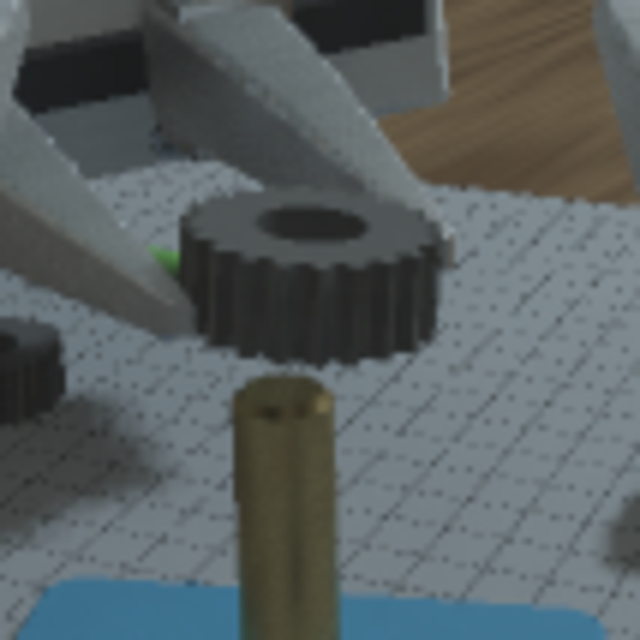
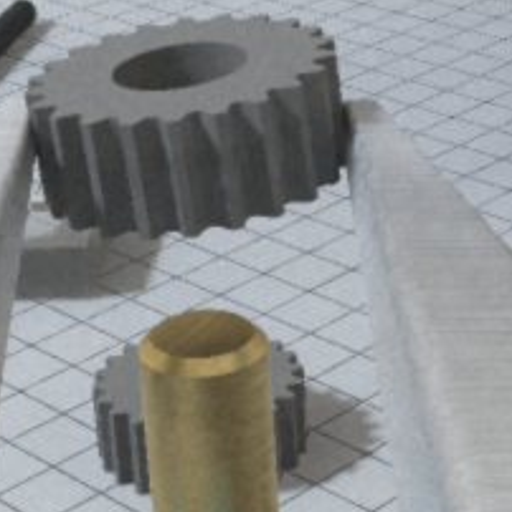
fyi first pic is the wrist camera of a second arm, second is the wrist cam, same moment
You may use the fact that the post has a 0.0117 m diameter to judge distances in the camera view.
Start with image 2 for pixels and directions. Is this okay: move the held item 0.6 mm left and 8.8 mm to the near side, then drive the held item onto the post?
Not yet. Swing the held item's top 5° right, pivoting on its lower end. Then make that move, and guide it straight on.
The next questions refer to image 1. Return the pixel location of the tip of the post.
(282,389)
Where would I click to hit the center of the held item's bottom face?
(306,319)
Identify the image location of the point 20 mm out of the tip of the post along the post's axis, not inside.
(276,220)
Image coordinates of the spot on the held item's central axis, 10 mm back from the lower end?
(311,230)
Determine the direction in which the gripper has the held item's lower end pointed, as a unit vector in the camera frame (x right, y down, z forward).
[-0.05, 0.98, 0.21]
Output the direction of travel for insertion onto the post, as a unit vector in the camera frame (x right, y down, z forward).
[0.03, 0.97, 0.23]
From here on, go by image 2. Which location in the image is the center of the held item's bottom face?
(197,175)
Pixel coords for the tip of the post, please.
(202,333)
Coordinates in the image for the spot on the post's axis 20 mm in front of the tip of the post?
(186,126)
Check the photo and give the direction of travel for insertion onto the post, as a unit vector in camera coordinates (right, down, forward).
[0.07, 0.93, 0.37]
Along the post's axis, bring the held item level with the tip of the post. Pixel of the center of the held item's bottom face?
(205,289)
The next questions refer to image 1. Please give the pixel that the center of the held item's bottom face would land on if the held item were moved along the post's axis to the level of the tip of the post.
(309,419)
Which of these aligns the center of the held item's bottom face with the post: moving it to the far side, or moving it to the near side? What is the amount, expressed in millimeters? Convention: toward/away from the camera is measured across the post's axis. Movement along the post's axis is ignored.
8.4 mm to the far side
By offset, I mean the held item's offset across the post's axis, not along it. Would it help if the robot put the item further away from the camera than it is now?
Yes
